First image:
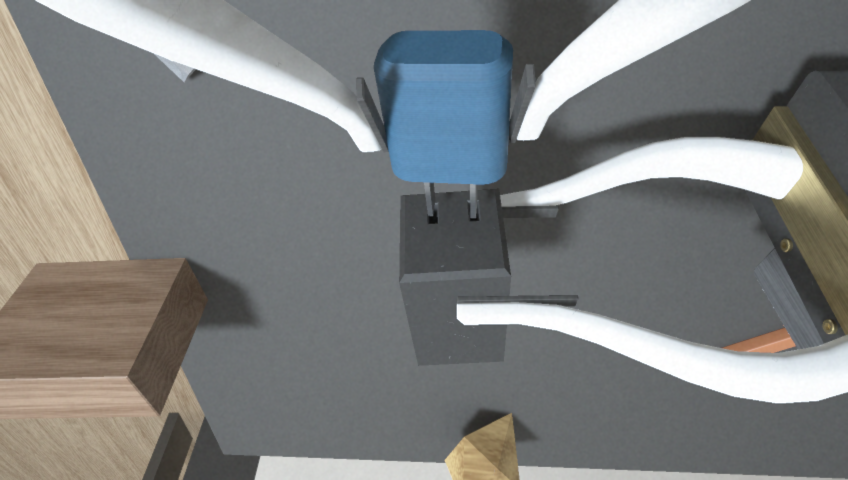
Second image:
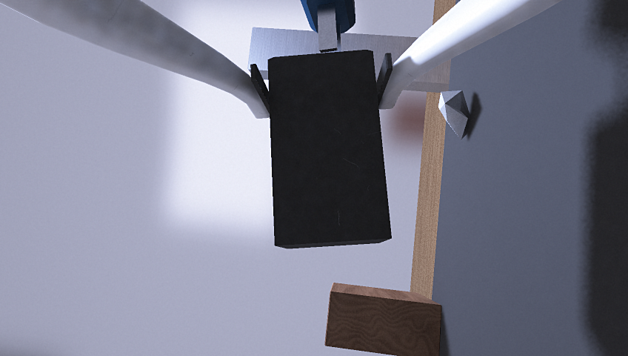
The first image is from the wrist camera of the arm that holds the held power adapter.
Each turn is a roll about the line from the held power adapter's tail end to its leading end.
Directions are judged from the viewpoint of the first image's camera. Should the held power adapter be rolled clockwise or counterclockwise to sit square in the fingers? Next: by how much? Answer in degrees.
Counterclockwise, 9°
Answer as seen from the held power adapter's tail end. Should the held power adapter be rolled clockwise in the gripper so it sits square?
No
